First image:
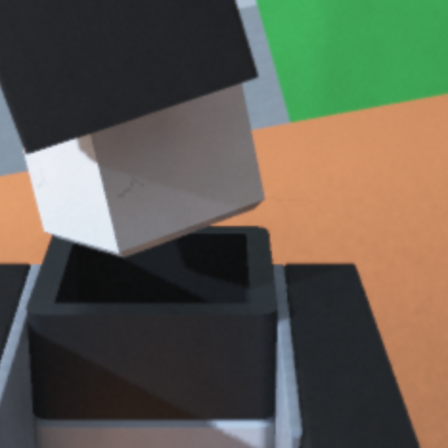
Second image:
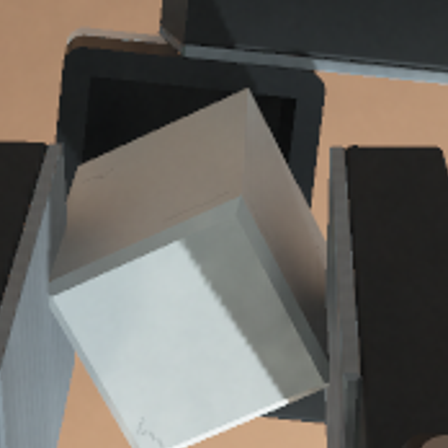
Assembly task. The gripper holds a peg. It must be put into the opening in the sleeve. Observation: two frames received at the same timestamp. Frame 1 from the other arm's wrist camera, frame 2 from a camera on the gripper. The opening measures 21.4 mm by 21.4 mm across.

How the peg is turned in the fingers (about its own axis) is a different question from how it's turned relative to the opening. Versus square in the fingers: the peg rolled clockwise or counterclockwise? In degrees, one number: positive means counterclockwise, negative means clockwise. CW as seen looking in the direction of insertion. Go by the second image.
26
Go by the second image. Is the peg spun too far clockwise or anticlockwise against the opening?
anticlockwise
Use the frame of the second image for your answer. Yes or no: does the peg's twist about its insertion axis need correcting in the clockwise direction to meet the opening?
Yes
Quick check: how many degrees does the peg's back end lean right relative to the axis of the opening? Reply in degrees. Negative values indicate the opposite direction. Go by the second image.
-6
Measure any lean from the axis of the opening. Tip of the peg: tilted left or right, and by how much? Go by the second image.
Right by 6°
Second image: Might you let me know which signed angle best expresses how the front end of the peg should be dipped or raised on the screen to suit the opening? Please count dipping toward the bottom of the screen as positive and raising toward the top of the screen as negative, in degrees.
+11°
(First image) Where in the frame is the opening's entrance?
(156, 266)
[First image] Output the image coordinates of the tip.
(153, 223)
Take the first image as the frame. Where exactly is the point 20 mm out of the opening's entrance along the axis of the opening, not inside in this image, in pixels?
(153, 99)
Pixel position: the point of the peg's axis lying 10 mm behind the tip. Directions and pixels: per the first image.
(134, 138)
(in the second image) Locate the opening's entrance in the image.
(183, 189)
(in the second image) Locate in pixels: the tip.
(205, 204)
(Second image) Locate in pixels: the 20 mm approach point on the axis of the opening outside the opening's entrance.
(194, 229)
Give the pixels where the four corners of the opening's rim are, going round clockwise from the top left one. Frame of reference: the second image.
(90, 76), (296, 98), (272, 298), (69, 280)
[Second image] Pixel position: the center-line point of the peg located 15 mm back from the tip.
(198, 265)
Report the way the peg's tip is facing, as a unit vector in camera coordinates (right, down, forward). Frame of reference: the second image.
[0.01, -0.36, 0.93]
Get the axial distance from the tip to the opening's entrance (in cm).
0.60 cm
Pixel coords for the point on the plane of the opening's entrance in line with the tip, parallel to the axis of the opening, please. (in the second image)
(201, 192)
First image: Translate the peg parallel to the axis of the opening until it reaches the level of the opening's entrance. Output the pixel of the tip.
(154, 272)
